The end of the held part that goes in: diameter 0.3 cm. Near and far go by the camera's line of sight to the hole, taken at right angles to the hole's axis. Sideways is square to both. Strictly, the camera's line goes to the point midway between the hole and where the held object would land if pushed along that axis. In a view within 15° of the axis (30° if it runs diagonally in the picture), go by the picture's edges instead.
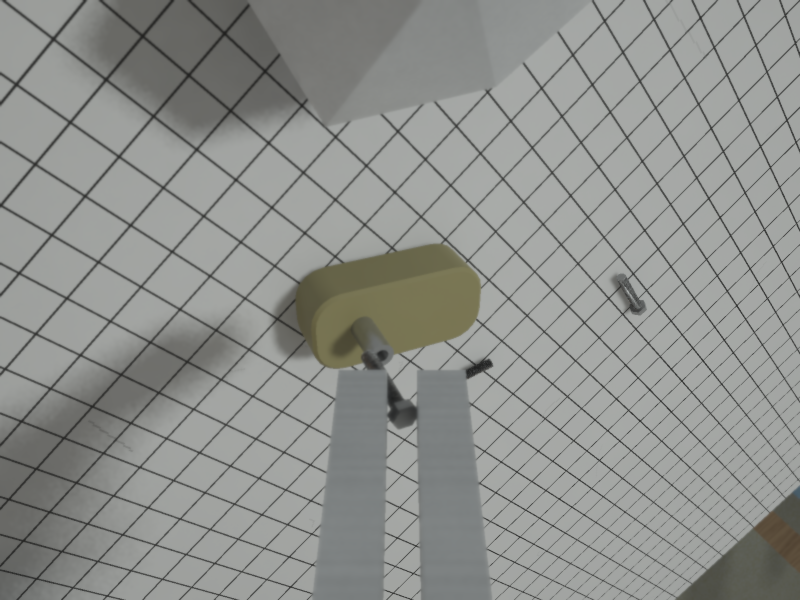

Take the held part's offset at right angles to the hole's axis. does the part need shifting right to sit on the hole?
yes
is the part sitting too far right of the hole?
no
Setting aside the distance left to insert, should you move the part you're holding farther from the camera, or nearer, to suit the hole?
Farther
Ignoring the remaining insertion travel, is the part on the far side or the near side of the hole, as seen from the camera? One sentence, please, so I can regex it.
It is on the near side.
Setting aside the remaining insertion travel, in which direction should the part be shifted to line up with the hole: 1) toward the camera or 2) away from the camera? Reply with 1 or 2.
2
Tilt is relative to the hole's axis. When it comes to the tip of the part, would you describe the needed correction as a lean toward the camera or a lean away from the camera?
Away
